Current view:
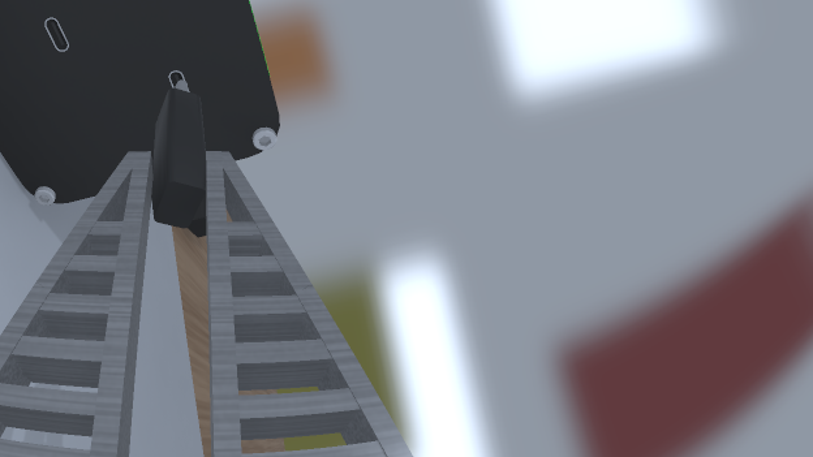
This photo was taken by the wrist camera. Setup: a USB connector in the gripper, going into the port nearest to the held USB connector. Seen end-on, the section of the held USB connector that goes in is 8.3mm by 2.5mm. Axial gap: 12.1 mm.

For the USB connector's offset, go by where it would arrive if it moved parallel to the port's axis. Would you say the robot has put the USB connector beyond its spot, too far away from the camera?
No

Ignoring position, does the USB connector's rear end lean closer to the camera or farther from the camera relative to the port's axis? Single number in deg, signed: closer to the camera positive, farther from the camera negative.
1

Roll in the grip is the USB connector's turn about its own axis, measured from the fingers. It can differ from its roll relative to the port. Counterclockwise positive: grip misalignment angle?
-20°

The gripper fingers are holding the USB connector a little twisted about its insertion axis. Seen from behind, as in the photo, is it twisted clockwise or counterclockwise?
Clockwise

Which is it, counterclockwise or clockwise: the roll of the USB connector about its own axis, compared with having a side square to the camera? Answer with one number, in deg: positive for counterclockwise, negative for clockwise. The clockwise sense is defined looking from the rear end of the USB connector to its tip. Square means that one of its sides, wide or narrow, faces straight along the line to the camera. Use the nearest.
-19

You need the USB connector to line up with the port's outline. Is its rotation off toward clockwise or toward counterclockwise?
It's off toward clockwise.

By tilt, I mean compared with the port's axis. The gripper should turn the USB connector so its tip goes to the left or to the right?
So the tip goes to the right.

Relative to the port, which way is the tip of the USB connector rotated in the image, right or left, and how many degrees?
Left, 2 degrees

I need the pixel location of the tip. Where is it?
[177, 95]

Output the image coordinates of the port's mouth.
[179, 86]

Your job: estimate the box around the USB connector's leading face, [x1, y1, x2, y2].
[168, 79, 187, 110]

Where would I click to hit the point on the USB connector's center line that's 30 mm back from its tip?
[178, 178]

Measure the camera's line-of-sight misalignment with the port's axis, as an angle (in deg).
28°

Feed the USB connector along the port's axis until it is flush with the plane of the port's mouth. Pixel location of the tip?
[179, 72]
